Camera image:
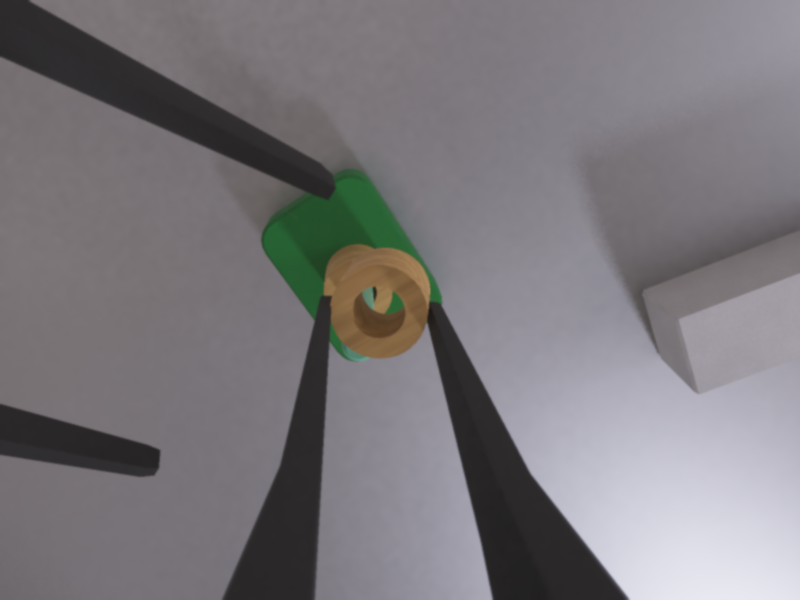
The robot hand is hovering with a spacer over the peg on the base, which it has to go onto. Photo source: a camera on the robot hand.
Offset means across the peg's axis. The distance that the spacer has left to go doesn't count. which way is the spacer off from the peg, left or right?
right
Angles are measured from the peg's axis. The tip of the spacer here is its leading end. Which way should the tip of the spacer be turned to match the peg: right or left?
Left
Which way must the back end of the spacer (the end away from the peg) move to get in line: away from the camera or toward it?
Away from the camera
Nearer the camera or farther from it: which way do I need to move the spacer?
Farther from it.
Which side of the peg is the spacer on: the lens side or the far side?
the lens side
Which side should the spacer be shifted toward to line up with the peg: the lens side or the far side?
the far side
